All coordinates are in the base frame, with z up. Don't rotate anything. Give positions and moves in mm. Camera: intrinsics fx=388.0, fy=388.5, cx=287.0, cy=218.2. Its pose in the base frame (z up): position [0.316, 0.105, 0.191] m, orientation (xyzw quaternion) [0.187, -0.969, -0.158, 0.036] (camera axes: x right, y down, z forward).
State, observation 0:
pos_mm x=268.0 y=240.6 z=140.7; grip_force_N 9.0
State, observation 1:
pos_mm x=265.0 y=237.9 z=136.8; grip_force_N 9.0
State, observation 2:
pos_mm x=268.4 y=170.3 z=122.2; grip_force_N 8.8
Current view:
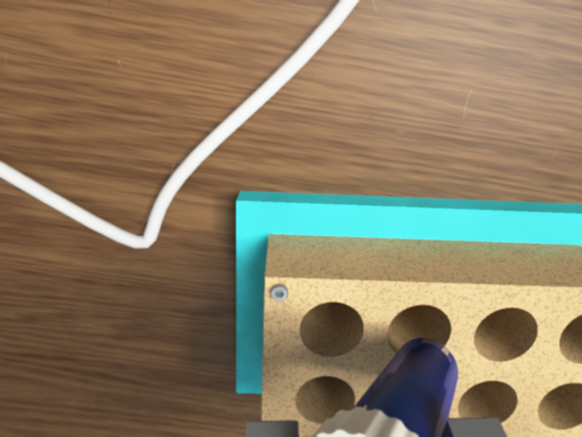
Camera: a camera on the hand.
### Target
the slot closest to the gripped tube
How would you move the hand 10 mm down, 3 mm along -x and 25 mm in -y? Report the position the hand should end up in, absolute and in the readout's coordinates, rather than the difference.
x=265.4 y=145.3 z=112.2
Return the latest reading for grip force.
8.8 N
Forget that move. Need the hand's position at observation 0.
x=268.0 y=240.6 z=140.7
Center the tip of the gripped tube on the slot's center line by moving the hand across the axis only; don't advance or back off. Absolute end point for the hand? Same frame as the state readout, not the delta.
x=270.6 y=163.9 z=122.2
